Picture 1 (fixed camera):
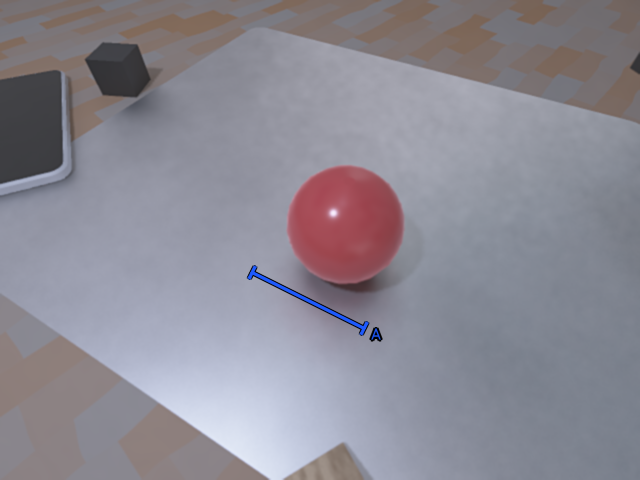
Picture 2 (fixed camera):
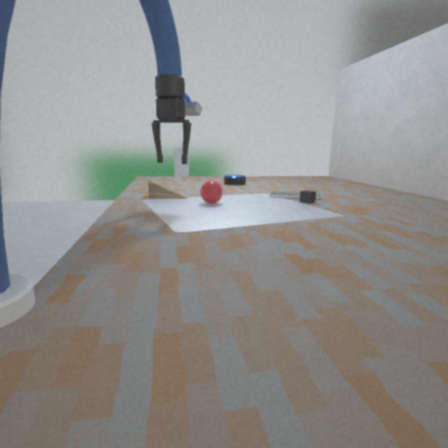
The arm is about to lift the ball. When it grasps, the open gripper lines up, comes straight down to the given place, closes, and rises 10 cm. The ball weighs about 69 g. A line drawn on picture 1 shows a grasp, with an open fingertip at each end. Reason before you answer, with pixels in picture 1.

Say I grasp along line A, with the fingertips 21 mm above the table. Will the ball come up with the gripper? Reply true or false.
Open fingertips: (252, 272) and (364, 328)
Way in: clear.
Between the pads: nothing. They close 7 mm to the side of it.
Answer: false
